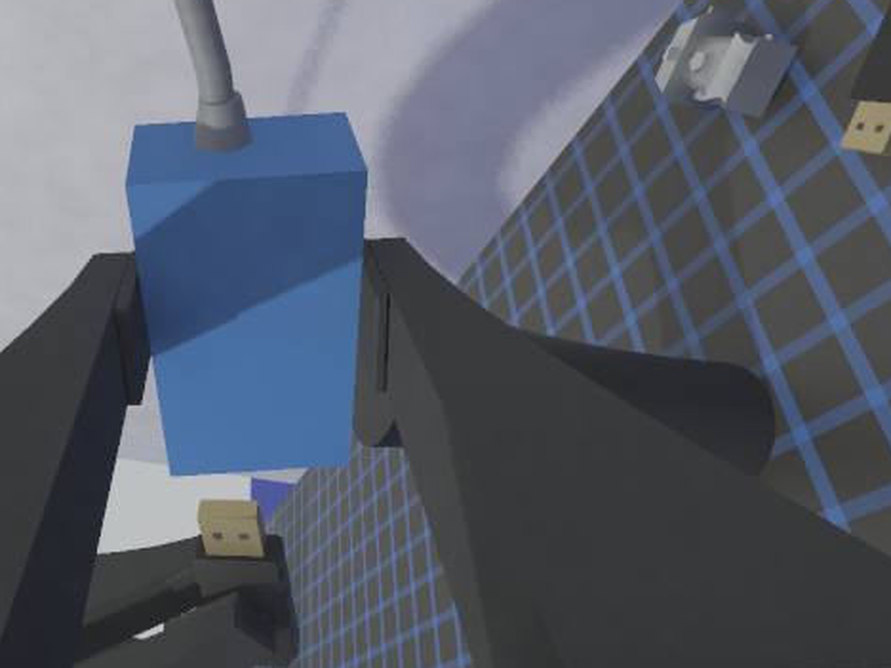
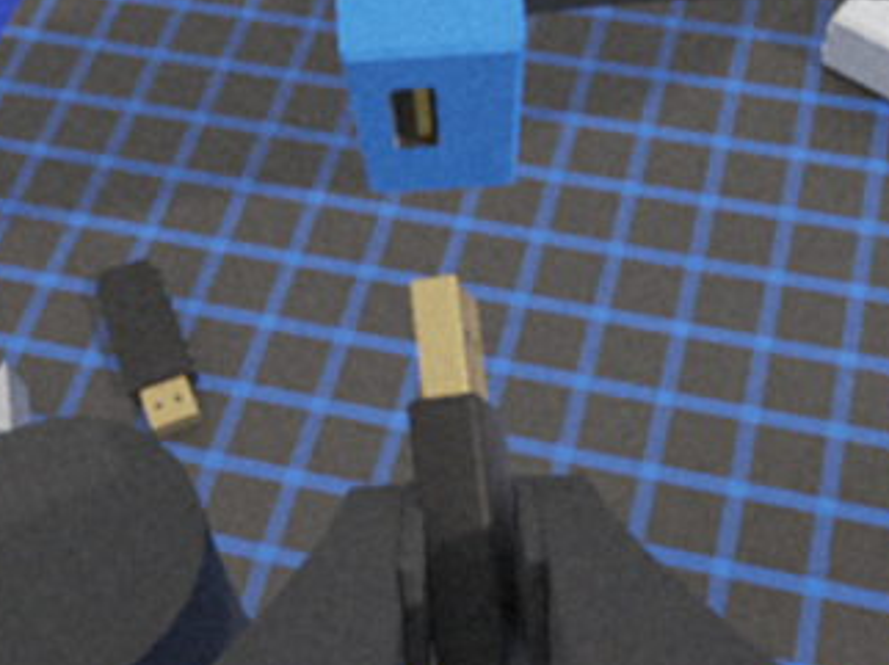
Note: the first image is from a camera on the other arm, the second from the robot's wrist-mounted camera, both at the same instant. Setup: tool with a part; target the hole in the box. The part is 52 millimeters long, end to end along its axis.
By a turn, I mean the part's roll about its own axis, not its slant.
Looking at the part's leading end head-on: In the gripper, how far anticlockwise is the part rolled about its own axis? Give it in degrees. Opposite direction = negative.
-10
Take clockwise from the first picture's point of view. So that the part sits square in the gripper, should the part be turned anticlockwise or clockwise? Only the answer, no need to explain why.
anticlockwise
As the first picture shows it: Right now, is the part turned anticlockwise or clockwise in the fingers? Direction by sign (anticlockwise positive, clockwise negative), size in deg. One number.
-10
